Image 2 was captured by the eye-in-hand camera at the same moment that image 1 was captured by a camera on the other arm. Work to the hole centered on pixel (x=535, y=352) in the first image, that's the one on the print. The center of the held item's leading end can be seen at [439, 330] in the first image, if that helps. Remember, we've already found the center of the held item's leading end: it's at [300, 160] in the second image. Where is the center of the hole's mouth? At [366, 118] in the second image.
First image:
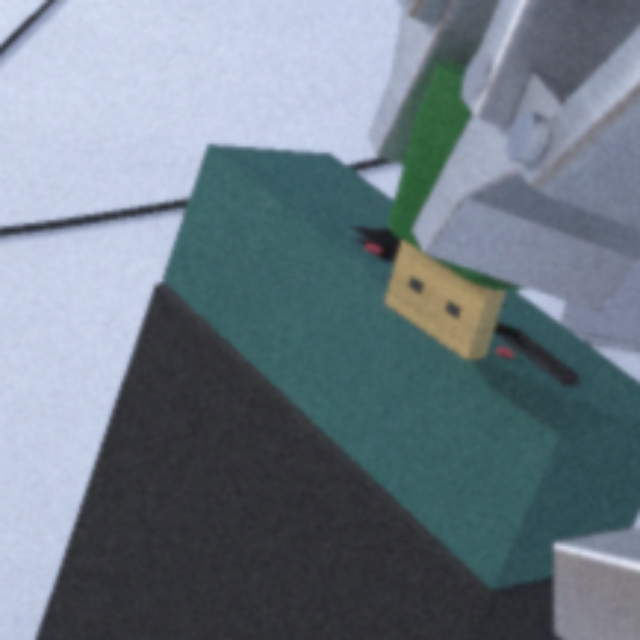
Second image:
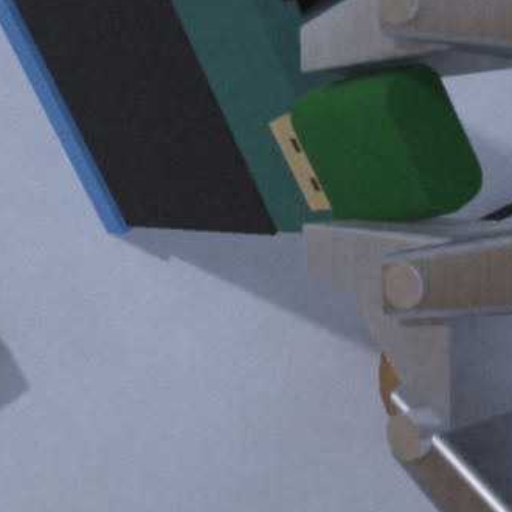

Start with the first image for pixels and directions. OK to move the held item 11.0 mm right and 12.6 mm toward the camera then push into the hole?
Not yet. That move goes the wrong way. Swing the held item's tail end 5 deg right, pivoting on its leading end. Shift the held item 11.0 mm right and 12.6 mm away from the camera. Then guide it straight in.
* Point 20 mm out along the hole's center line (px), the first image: [599, 202]
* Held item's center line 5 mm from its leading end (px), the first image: [451, 289]
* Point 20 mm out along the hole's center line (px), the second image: [465, 105]
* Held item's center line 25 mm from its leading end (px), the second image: [416, 141]
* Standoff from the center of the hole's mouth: 2.8 mm
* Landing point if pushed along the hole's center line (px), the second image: [289, 161]
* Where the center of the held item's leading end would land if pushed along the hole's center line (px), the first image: [430, 352]
